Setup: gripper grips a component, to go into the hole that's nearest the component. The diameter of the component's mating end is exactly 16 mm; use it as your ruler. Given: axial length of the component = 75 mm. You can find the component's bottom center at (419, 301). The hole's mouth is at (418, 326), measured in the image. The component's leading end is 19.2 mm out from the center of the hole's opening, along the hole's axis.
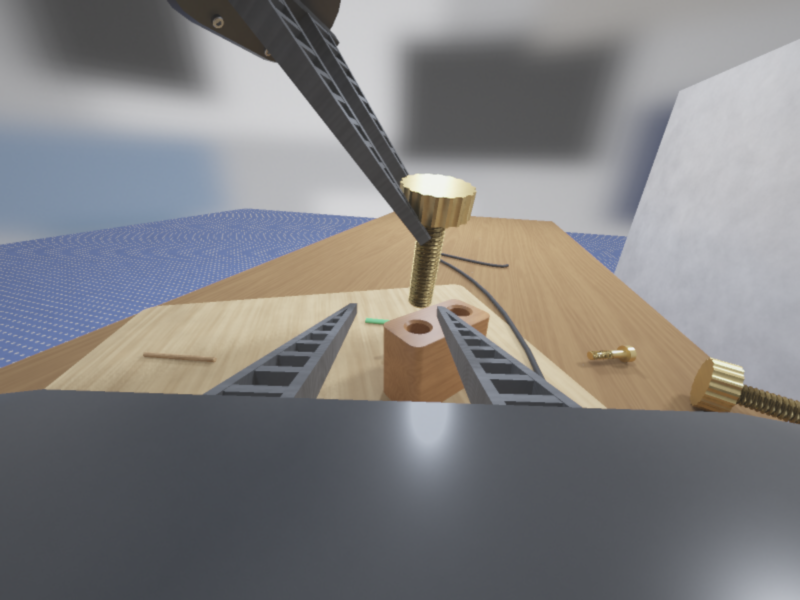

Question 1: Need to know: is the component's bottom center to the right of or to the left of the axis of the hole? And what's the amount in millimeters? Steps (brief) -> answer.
Bottom at (419, 301), hole at (418, 326)
Gap along the axis ≈ 19.2 mm
Pushed straight in, it lands at (418, 326)
Its miss has a component of 0.0 px left
Scale that way ≈ 1.45 px/mm
Offset = 0.0 / 1.45 = 0.0 mm
=> 0.0 mm

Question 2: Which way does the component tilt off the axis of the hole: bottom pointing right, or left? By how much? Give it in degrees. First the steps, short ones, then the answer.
Bottom at (419, 301)
50 mm back along its center line: (431, 231)
If it were straight, that would be at (424, 224)
The difference has a component of 7.0 px right
At about 1.75 px/mm, that's 7.0 / 1.75 = 4.0 mm
Its top leans asin(4.0 / 50) = 5° that way, so its bottom points left
=> Left, 5°

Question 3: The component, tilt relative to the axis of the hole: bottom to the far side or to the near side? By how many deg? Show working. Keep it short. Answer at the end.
If it were straight, the component would be seen about 65° from end-on
It's seen about 52° from end-on
Its top leans 65 - 52 = 13° to the near side, so its bottom points to the far side
=> Far side, 13°
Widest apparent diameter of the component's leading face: 22 px
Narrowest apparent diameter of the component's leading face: 13 px
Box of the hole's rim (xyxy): [406, 320, 430, 332]
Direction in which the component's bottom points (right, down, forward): [-0.08, 0.78, 0.62]
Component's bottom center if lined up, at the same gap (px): (419, 301)
